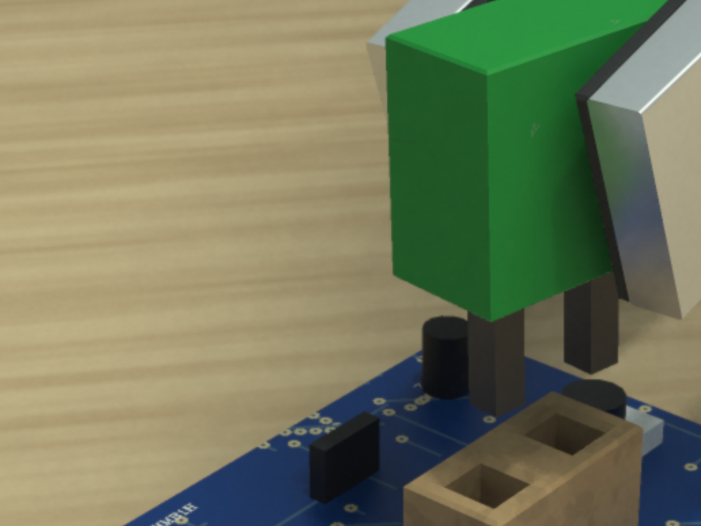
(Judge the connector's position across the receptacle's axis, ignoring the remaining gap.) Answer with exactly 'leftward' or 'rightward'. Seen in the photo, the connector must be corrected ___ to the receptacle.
leftward

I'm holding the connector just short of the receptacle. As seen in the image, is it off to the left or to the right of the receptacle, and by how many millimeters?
To the right, 1.5 mm

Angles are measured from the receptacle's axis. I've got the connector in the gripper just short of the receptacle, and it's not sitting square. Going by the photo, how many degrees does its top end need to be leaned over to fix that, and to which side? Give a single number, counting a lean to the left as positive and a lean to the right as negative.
-2°

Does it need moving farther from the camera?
No.

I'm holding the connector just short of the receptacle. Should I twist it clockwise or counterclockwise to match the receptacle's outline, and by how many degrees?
Counterclockwise, 10 degrees.

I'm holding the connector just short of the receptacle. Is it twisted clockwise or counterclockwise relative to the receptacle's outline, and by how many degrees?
Clockwise, 10 degrees.

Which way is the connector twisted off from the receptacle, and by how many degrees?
Clockwise, 10°

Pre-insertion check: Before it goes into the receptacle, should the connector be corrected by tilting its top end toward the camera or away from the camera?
Its top end should be tilted 2° toward the camera.

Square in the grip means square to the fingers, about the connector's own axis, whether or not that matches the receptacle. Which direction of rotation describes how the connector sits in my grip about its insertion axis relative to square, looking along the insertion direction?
Clockwise
